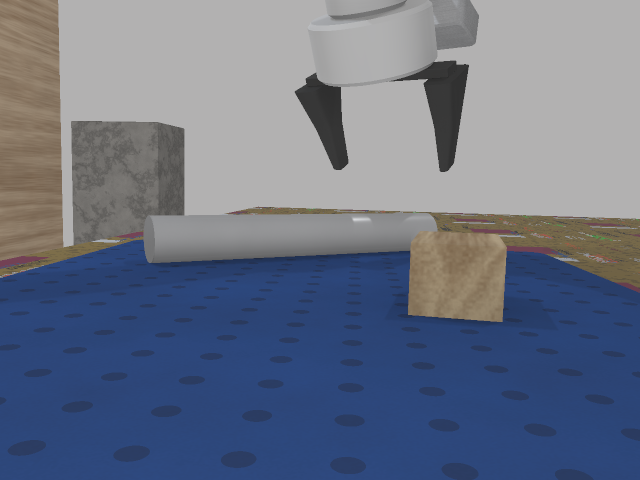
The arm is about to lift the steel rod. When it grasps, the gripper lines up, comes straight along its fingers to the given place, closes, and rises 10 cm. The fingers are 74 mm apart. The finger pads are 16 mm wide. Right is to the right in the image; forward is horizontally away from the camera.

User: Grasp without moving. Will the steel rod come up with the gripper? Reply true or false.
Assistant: false
